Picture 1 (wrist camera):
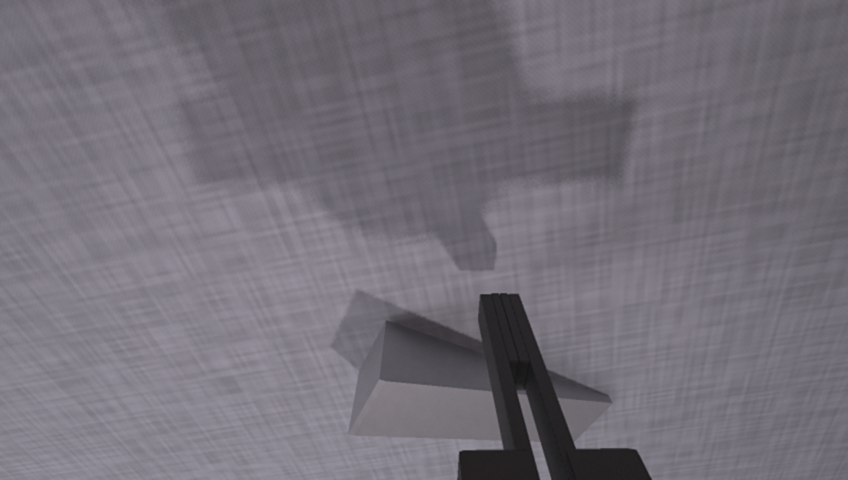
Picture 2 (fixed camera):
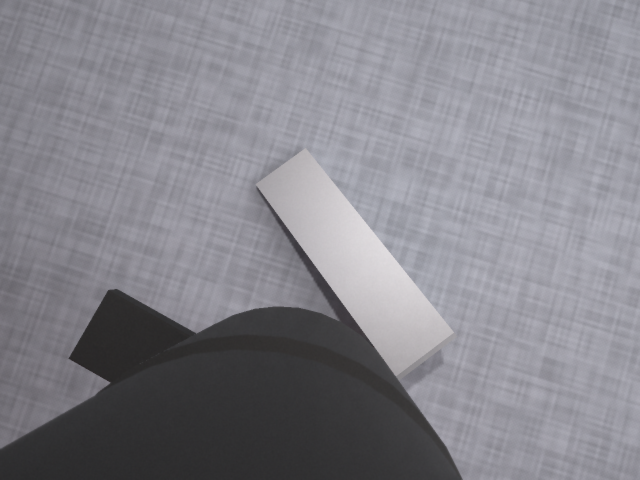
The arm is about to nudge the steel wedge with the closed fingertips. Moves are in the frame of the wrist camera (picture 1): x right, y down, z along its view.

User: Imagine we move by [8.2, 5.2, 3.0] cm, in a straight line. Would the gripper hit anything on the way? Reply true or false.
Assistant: false

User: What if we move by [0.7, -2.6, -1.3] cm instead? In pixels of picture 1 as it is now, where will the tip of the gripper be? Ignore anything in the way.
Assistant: [532, 220]
